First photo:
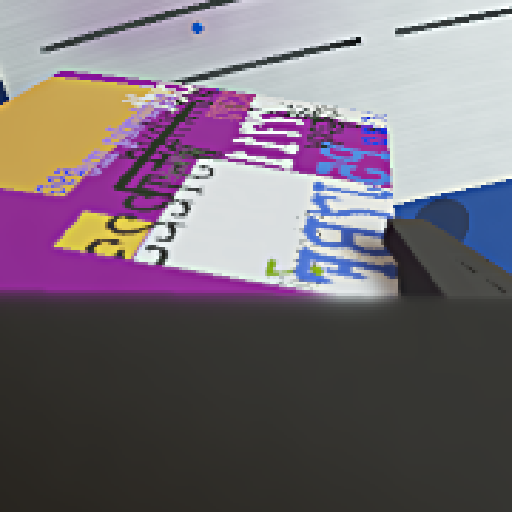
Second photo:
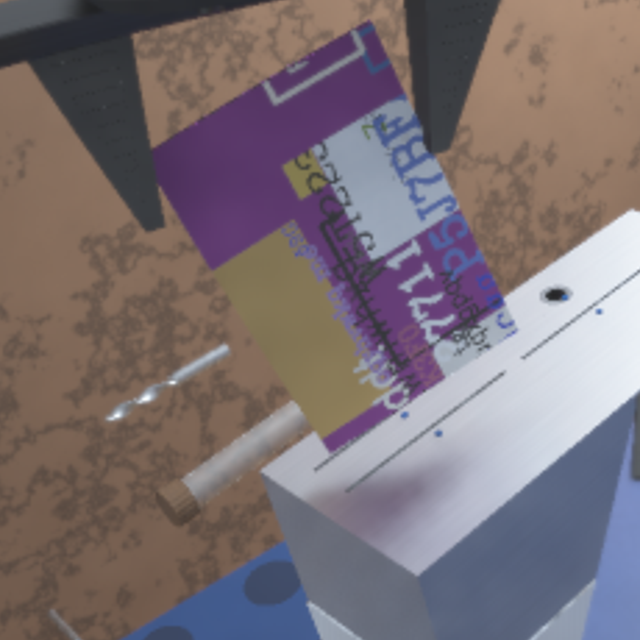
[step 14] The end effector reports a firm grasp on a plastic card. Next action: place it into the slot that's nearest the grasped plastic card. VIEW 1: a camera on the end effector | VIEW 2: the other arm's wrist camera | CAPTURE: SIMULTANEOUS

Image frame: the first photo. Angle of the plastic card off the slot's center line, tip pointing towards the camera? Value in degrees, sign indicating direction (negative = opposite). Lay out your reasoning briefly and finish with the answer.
Tip at (220,91)
50 mm back along its center line: (140,190)
If it were straight, that would be at (243,233)
The difference has a component of 52.4 px towards the camera
At about 8.39 px/mm, that's 52.4 / 8.39 = 6.2 mm
Its back end leans asin(6.2 / 50) = 7° that way, so its tip points away from the camera
Final answer: -7

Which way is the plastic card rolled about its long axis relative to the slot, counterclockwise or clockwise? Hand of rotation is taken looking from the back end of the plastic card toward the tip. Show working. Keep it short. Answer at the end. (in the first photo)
Across its tip, its midline runs from (70,73) to (377,116)
Matched to the slot, that would run from (76,122) to (376,63)
So it's rolled about 20° clockwise
Final answer: Clockwise

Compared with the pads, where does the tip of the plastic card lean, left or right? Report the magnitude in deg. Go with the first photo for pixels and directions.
Right, 18 degrees

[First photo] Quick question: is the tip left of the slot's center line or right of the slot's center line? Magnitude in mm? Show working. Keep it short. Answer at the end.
Tip at (220,91), slot at (210,75)
Gap along the axis ≈ 10.8 mm
Pushed straight in, it lands at (216,73)
Its miss has a component of 6.7 px right
Scale that way ≈ 5.75 px/mm
Offset = 6.7 / 5.75 = 1.2 mm
Final answer: Right, 1.2 mm

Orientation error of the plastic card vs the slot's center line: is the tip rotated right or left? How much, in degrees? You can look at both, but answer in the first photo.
Right, 12 degrees

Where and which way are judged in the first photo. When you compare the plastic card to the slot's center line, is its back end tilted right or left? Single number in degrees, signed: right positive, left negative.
-12
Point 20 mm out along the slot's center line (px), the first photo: (215,112)
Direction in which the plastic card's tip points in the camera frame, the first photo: [0.21, -0.46, 0.86]
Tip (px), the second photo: (424,391)
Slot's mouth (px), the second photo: (429,428)
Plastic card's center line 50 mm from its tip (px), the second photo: (331,225)
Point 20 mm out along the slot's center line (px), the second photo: (414,363)
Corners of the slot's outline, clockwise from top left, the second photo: (348,487), (500,372), (504,374), (351,490)
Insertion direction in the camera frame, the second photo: [0.08, 0.80, 0.60]
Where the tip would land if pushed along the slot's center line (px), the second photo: (432,426)
